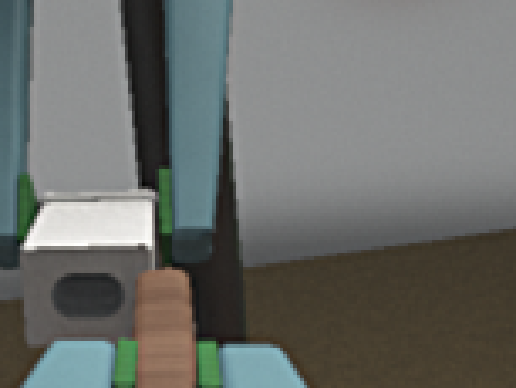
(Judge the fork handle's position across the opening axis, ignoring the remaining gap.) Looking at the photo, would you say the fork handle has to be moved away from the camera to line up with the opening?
Yes
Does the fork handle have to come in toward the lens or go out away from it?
out
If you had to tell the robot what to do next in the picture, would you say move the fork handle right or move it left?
I'd say move it left.
